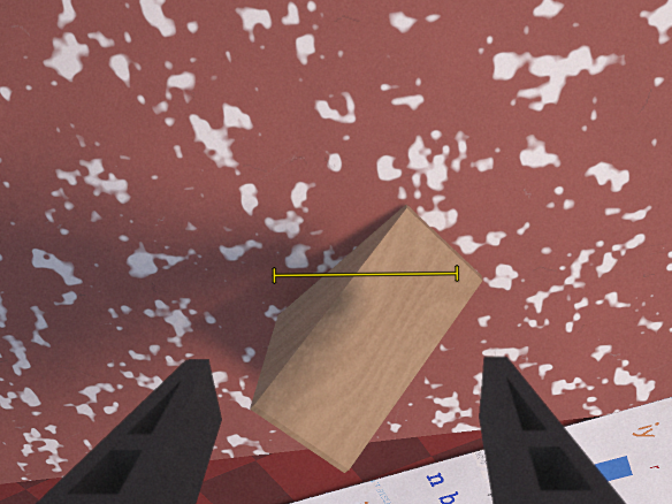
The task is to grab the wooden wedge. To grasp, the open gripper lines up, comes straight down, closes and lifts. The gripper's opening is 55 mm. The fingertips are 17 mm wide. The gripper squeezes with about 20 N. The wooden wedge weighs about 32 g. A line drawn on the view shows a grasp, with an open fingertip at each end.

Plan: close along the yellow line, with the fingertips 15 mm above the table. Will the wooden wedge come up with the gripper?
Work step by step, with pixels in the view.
Open fingertips: (274, 275) and (457, 273)
Way in: clear.
The fingers overlap it by 11 mm from their tips.
They meet a corner or a slope.
That's too steep for friction to hold.
Answer: No.
